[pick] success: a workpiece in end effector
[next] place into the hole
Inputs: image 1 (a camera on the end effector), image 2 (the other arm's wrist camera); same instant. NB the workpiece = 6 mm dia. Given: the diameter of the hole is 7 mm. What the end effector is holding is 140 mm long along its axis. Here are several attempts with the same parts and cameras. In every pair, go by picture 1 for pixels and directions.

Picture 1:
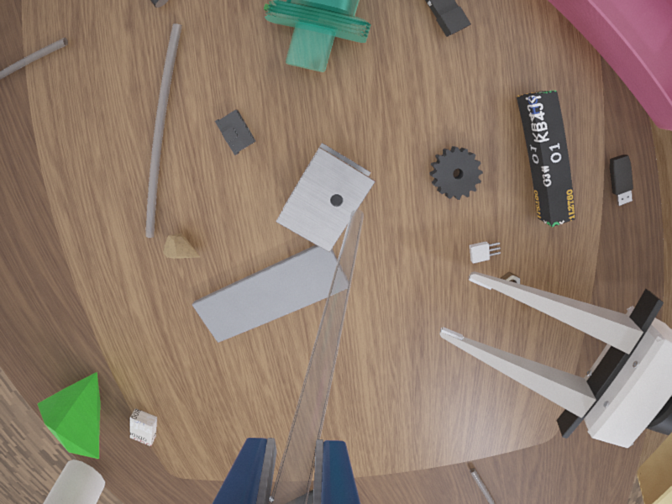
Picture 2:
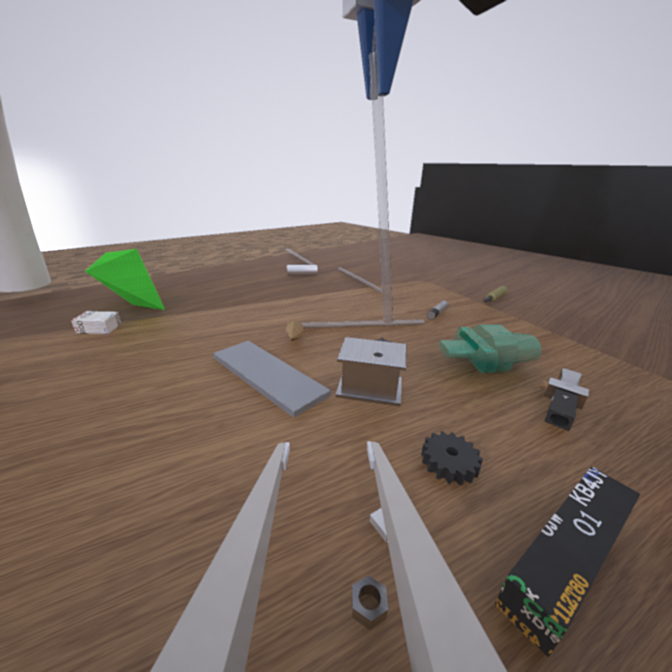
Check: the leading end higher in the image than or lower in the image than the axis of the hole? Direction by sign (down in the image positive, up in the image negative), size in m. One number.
0.000
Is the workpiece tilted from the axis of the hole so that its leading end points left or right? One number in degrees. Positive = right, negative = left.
8
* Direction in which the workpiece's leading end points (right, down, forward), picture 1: [0.13, -0.44, 0.89]

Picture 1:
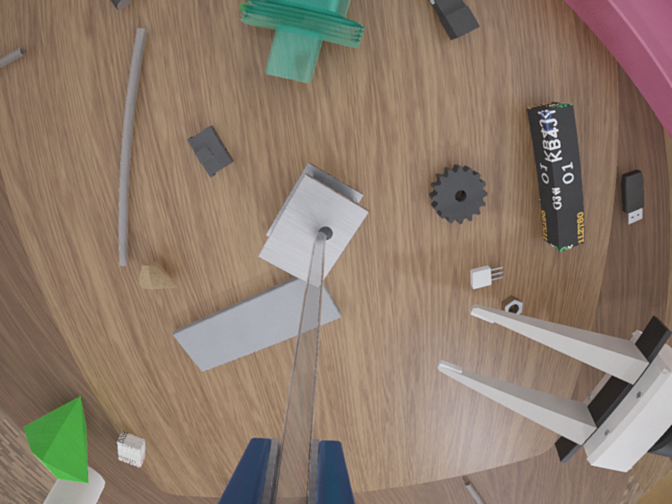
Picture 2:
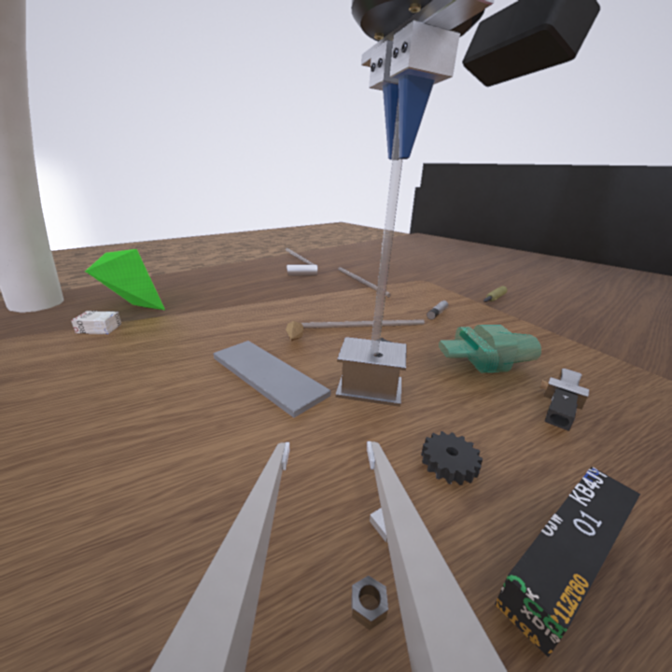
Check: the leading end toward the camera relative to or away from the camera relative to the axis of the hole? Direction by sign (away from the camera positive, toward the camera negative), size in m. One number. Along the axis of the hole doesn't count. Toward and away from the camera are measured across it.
0.002
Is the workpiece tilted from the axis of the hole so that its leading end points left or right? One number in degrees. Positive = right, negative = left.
2
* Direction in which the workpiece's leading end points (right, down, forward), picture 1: [0.00, -0.36, 0.93]

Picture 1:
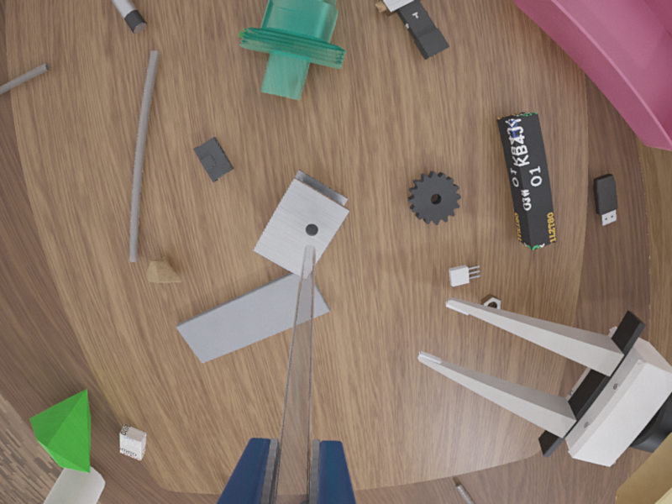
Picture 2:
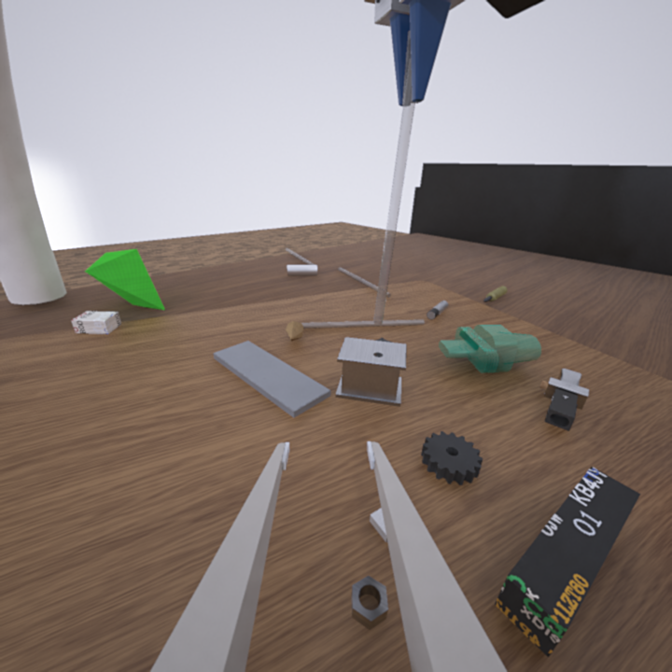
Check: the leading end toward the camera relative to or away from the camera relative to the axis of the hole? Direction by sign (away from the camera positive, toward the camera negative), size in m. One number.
0.003
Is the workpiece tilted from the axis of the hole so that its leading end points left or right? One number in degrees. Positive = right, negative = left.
-1
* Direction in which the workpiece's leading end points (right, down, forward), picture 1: [-0.04, -0.31, 0.95]

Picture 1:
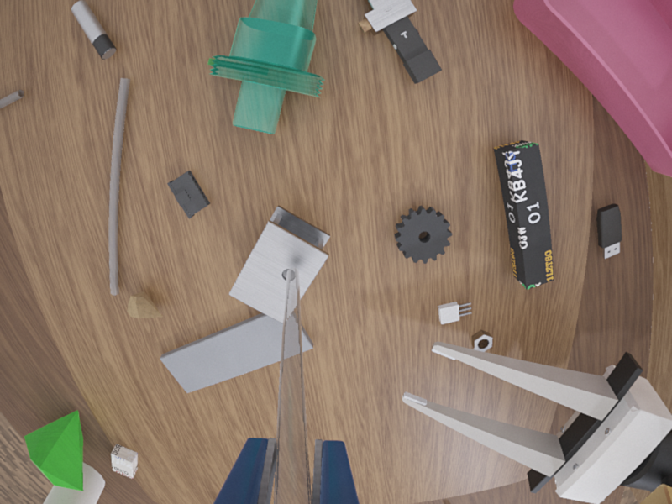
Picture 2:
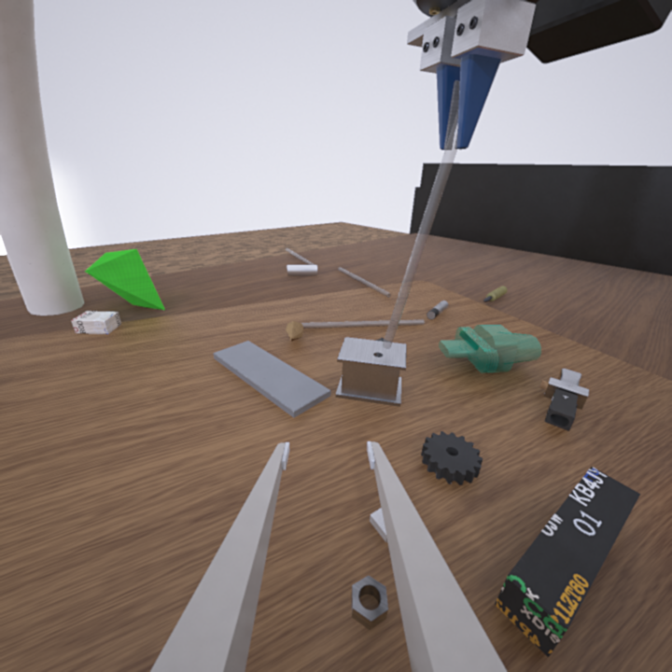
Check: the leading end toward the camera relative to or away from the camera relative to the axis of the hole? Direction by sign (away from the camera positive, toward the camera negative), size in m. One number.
-0.005
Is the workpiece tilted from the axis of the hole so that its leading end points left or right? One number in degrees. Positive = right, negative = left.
-3
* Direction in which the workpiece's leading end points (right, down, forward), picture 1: [-0.10, -0.21, 0.97]

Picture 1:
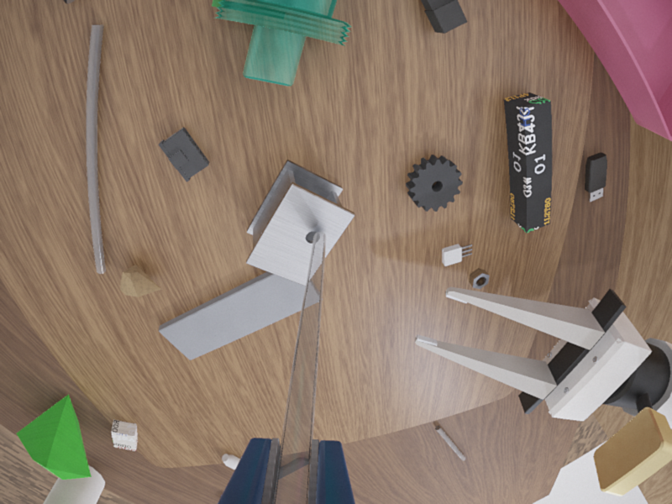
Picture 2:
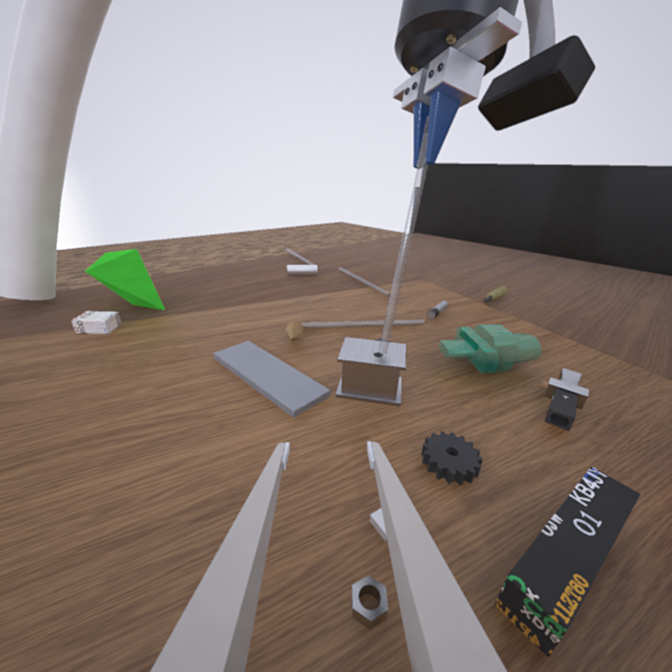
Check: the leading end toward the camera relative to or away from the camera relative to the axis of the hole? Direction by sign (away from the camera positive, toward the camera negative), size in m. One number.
-0.001
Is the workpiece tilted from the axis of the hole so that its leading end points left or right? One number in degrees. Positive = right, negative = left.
8
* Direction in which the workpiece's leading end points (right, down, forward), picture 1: [0.00, -0.36, 0.93]

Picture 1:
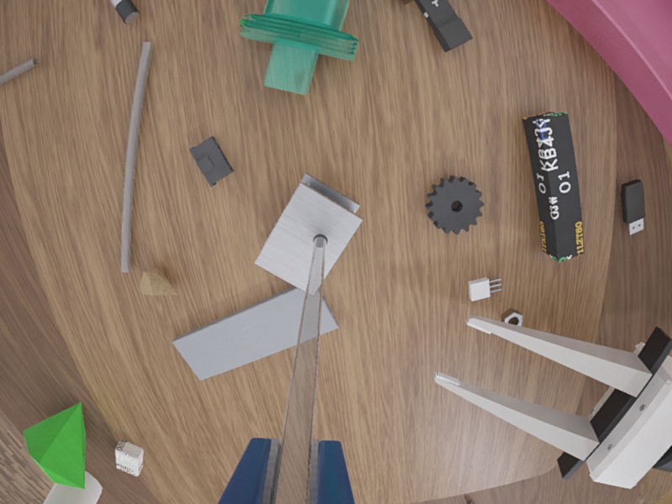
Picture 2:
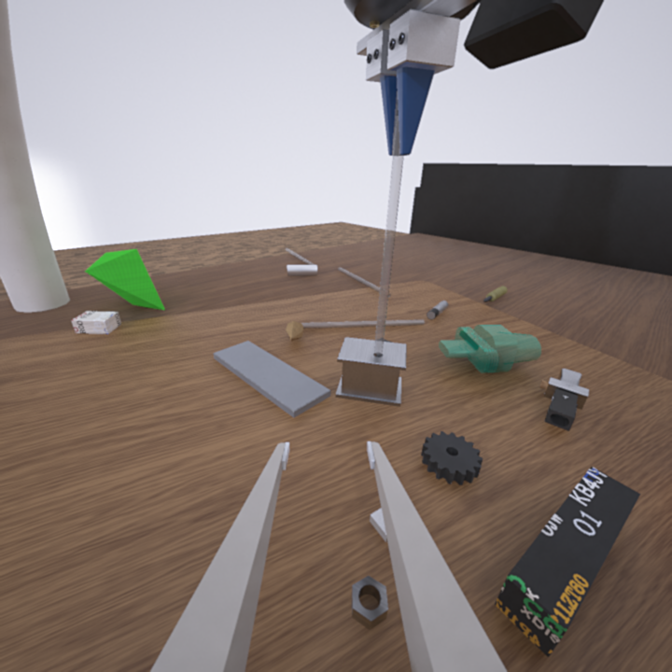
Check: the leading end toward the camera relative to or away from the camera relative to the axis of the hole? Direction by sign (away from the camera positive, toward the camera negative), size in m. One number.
0.000
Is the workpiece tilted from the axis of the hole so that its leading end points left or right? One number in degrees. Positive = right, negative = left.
0
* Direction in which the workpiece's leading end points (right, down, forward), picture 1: [0.00, -0.34, 0.94]
